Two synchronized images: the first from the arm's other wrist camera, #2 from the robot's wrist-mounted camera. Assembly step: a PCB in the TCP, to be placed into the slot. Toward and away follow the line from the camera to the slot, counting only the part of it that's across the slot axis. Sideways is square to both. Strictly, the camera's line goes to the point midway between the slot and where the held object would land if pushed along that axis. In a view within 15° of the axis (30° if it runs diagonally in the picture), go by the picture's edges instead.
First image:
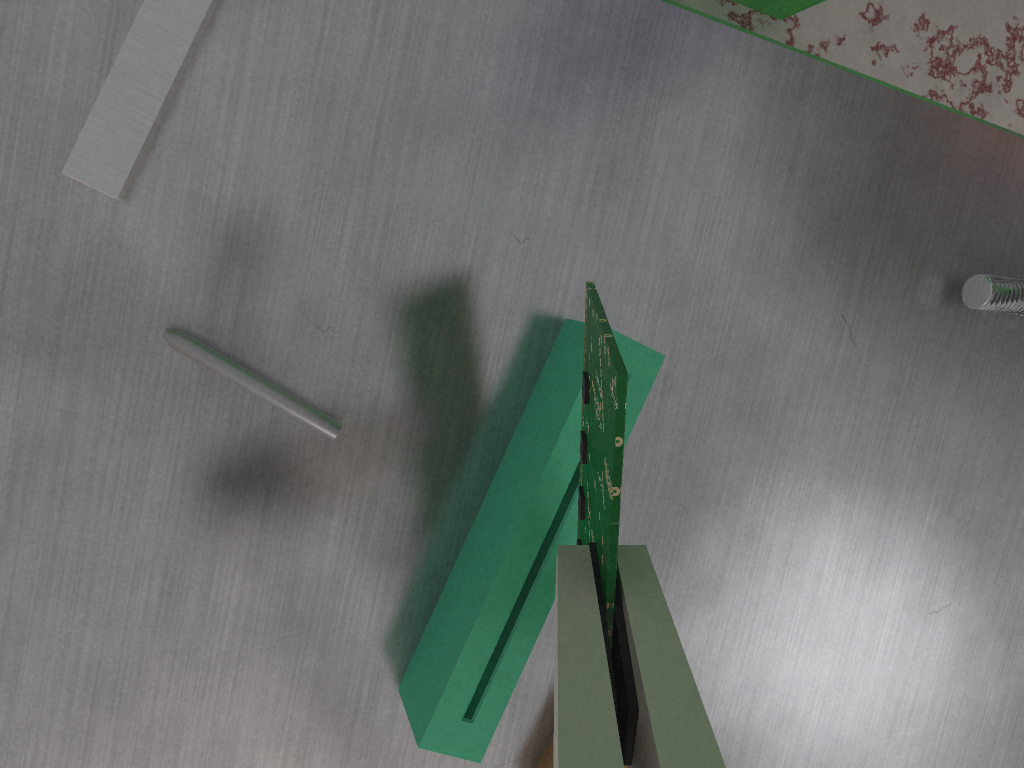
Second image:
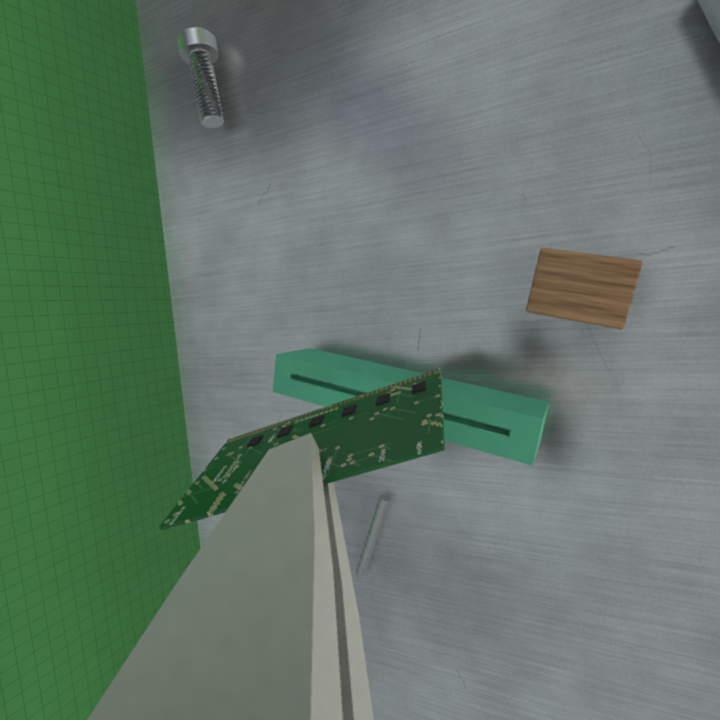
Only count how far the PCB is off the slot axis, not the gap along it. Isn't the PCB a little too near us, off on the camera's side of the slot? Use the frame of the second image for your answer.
No
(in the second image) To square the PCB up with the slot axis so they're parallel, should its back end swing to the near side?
no
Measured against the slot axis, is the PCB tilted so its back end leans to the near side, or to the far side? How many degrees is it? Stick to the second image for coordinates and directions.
near side, 9°
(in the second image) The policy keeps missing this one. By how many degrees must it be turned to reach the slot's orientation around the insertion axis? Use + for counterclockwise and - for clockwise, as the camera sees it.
-28°
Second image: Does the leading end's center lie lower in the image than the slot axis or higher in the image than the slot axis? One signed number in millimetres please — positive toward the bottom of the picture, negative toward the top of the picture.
-8.5
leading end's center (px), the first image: [582, 479]
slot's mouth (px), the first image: [546, 547]
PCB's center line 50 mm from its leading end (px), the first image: [604, 610]
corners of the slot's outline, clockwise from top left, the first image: [618, 378], [626, 381], [474, 714], [466, 712]
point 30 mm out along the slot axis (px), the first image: [593, 594]
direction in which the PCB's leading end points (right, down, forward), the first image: [0.00, -0.37, 0.93]
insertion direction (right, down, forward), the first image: [-0.31, -0.16, 0.94]
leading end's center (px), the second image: [327, 407]
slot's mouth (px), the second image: [387, 401]
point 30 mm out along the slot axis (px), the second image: [354, 419]
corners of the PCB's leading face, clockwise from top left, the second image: [233, 437], [433, 370], [434, 373], [234, 440]
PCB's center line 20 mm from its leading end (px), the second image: [316, 432]
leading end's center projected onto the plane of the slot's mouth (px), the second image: [341, 401]
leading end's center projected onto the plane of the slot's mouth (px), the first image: [563, 466]
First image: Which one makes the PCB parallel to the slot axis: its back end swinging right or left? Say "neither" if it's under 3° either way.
right
